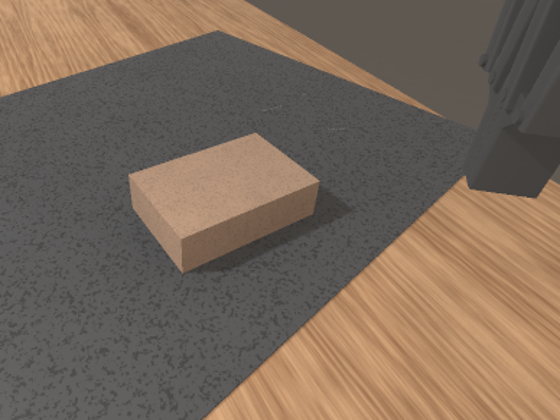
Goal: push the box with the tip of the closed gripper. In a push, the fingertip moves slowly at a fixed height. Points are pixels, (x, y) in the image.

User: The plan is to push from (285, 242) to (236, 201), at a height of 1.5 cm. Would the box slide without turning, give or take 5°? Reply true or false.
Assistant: true
